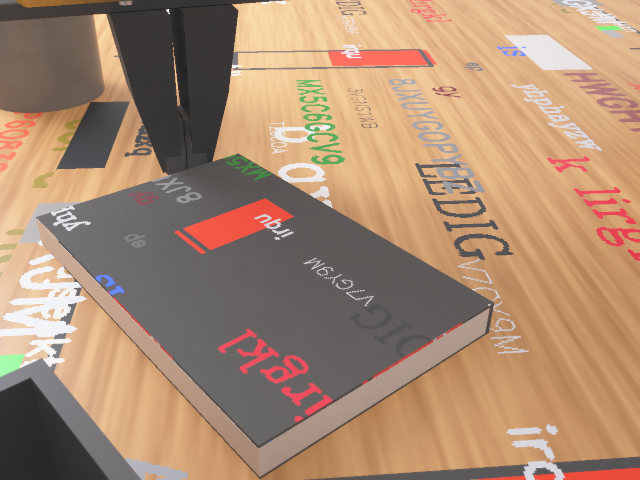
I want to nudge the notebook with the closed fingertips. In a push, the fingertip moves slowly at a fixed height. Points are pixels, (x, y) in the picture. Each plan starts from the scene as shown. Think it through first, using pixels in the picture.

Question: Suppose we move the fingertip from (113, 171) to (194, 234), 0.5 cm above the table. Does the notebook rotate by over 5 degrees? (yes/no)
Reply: Center of mass: (246, 270)
Looking along the push, its line passes 0.1 cm right of the center of mass.
That leaves almost no lever to turn it.
Answer: no

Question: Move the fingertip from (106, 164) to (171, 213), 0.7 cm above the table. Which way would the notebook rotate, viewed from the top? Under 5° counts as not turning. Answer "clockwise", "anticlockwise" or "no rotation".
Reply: Center of mass: (246, 270)
Looking along the push, its line passes 0.1 cm right of the center of mass.
That leaves almost no lever to turn it.
Answer: no rotation

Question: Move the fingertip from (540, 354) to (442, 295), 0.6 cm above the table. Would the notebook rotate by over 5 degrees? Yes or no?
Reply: Center of mass: (246, 270)
Looking along the push, its line passes 4.0 cm right of the center of mass.
Pushing on the right turns it counterclockwise.
Answer: Yes

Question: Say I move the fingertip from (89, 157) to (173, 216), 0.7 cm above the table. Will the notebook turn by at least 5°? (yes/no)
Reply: Center of mass: (246, 270)
The line of the push goes through the center of mass.
That leaves almost no lever to turn it.
Answer: no

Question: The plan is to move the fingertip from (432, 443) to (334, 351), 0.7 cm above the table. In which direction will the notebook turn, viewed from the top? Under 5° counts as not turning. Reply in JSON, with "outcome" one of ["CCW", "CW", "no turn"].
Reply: Center of mass: (246, 270)
The line of the push goes through the center of mass.
That leaves almost no lever to turn it.
Answer: {"outcome": "no turn"}

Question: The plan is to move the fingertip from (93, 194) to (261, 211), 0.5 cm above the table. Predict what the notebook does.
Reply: Center of mass: (246, 270)
Looking along the push, its line passes 4.0 cm left of the center of mass.
Pushing on the left turns it clockwise.
Answer: It slides, and turns clockwise by about 25° (seen from above).
